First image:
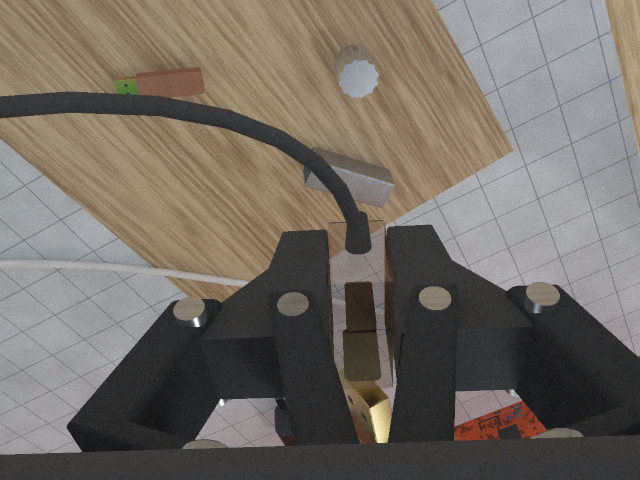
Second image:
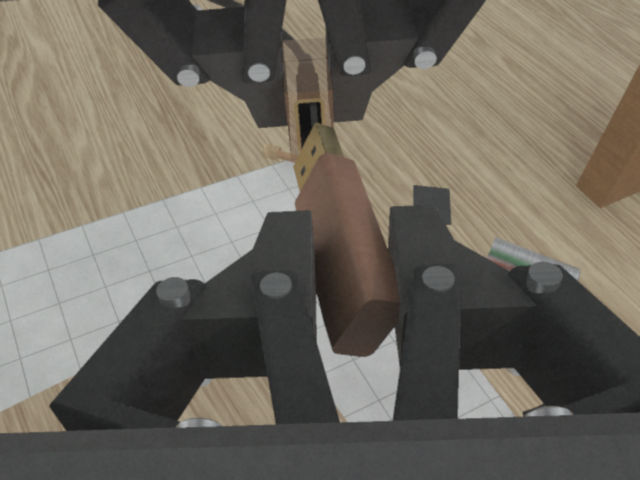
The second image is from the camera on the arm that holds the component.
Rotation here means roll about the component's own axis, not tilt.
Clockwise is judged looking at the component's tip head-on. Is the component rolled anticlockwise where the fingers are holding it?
yes

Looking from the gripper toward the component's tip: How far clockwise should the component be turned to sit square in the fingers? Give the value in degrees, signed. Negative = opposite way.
-28.0

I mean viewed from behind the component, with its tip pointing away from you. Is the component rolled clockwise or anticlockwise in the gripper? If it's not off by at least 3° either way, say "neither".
clockwise
